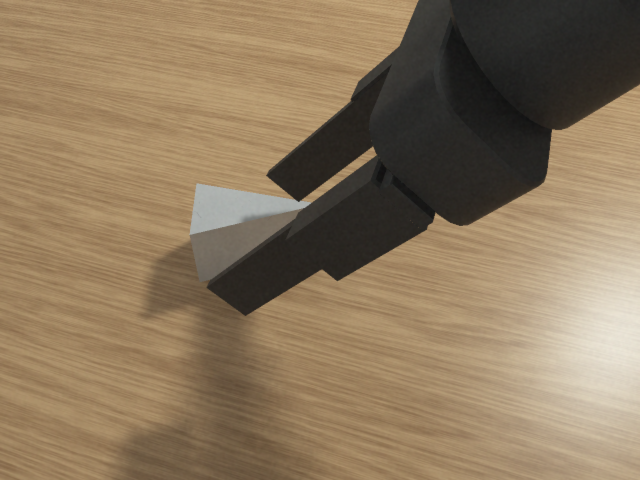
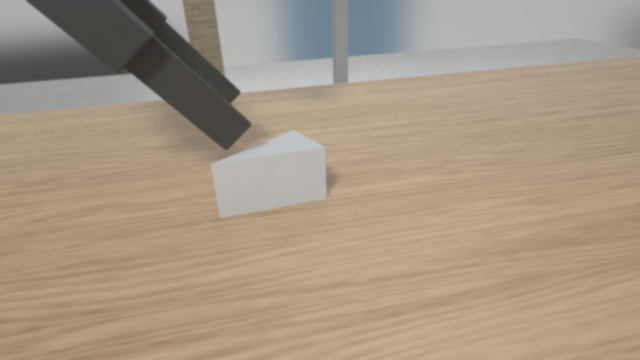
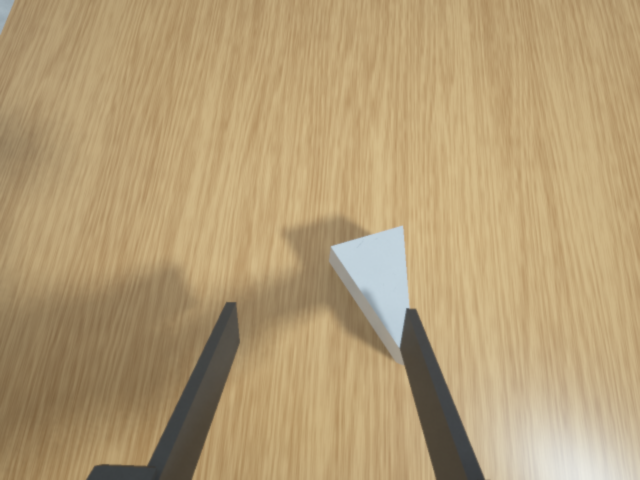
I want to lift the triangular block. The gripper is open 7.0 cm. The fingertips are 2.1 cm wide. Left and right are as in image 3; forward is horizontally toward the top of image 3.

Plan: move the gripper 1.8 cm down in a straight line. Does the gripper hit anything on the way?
Yes.
